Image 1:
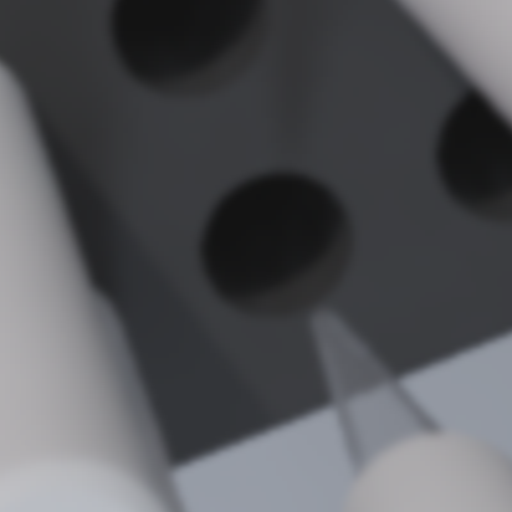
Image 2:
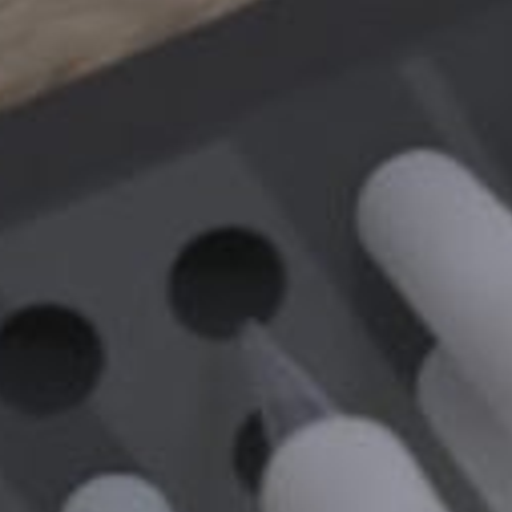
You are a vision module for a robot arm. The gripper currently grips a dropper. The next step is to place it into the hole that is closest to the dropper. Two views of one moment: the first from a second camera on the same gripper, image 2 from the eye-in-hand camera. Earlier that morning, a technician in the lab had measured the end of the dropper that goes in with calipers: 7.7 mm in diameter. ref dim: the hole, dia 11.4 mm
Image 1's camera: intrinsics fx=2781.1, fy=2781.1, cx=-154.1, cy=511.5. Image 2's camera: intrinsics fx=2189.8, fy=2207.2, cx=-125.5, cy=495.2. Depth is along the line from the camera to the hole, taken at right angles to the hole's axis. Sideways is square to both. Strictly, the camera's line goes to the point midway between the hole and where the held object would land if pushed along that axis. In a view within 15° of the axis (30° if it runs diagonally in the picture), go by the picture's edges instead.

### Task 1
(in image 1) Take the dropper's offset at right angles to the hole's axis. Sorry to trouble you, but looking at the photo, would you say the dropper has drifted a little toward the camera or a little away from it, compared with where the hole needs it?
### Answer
away

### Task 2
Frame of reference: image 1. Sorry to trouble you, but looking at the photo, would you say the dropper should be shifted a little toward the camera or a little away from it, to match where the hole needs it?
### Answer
toward
